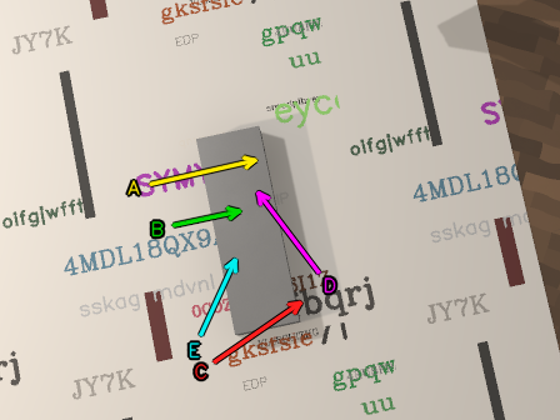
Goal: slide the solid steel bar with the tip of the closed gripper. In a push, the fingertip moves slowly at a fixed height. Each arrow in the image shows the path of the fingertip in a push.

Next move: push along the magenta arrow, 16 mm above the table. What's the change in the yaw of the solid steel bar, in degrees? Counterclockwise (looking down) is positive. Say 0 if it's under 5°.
9
